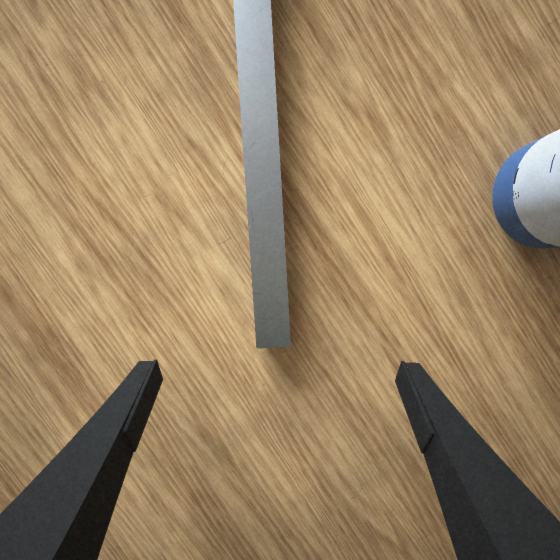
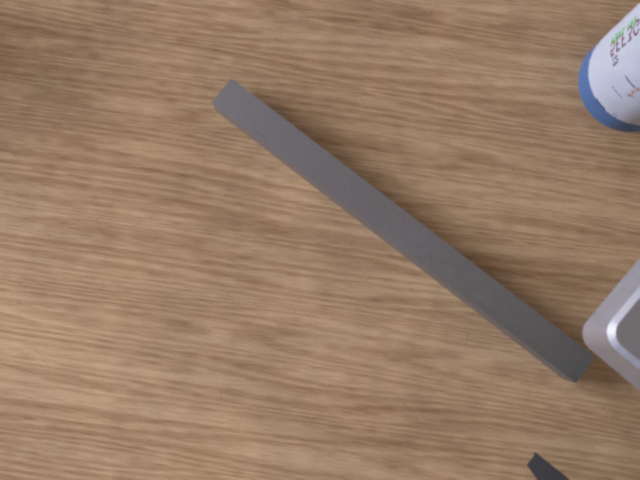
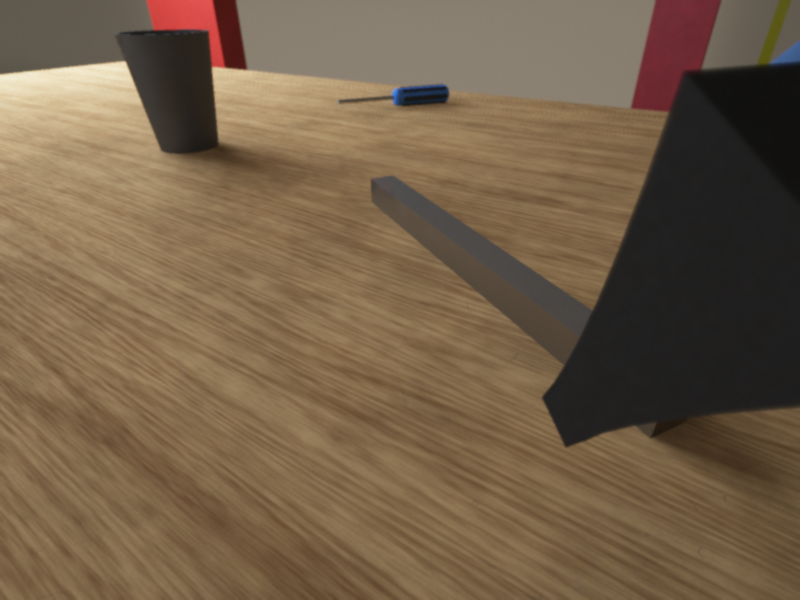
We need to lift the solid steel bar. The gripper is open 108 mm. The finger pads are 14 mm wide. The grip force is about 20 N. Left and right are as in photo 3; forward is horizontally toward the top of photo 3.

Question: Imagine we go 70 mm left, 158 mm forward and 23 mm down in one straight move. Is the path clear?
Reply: Yes.
